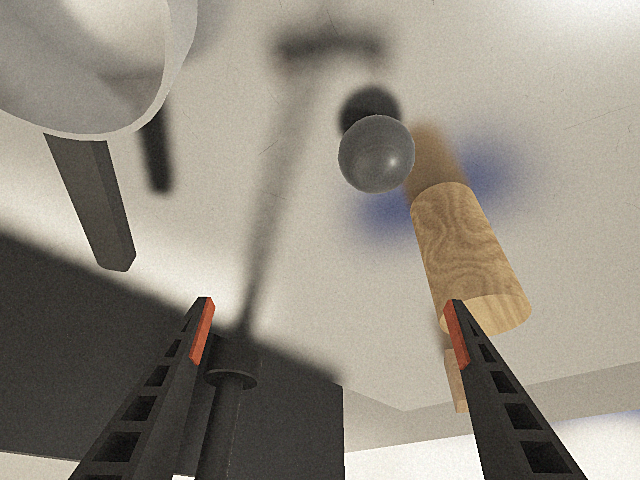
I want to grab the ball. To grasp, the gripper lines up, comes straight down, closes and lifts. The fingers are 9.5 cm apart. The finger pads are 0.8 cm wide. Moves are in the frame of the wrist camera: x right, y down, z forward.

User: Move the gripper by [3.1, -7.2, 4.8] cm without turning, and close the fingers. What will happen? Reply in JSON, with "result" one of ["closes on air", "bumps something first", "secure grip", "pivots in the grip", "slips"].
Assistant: {"result": "slips"}

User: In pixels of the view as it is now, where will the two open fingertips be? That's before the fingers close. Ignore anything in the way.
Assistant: [297, 158] and [466, 158]

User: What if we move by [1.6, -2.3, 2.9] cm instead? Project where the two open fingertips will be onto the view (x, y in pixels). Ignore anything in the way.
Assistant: [264, 245] and [453, 246]

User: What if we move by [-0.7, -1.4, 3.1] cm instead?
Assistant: [220, 262] and [407, 263]

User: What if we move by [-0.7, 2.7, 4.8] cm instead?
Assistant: [230, 332] and [398, 335]

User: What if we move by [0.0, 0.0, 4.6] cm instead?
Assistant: [241, 285] and [411, 287]
